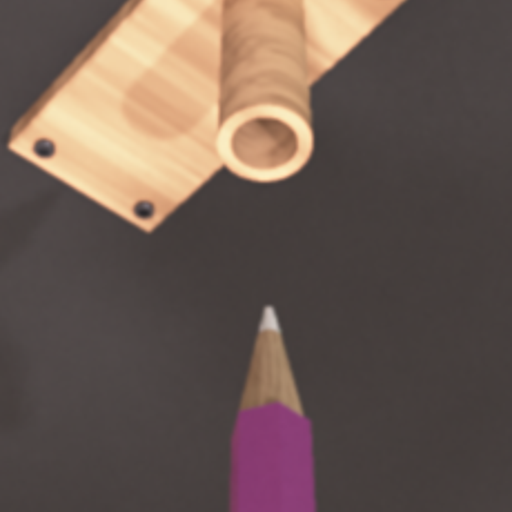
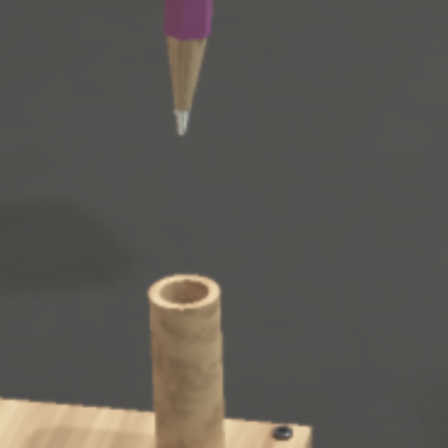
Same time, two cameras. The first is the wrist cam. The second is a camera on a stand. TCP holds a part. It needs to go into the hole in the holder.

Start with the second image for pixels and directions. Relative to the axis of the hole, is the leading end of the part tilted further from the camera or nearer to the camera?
nearer
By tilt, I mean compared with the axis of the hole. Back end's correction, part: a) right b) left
b
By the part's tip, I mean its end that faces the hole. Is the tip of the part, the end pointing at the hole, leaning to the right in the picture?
No
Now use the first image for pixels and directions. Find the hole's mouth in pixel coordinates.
[264, 144]
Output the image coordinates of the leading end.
[268, 309]
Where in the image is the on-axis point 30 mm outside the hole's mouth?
[265, 272]
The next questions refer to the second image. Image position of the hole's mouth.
[184, 291]
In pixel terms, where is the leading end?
[181, 134]
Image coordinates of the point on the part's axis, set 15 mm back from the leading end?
[185, 69]
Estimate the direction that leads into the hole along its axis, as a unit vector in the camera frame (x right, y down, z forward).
[0.03, 0.95, 0.30]
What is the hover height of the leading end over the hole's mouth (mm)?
38.0
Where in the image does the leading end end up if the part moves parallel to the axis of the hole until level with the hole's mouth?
[187, 291]
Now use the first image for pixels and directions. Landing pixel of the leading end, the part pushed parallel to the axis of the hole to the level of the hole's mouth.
[266, 140]
